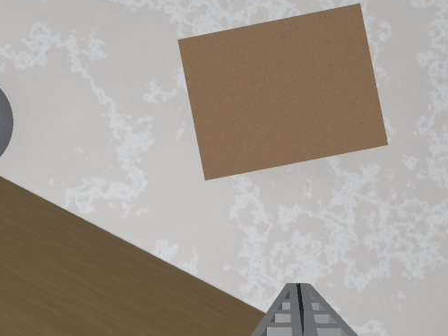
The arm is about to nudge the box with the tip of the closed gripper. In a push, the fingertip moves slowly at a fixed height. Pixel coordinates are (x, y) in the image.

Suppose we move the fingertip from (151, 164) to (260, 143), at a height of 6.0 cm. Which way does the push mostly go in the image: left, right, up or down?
right

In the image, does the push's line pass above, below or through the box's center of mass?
Below it

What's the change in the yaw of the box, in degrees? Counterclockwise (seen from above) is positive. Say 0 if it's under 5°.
19
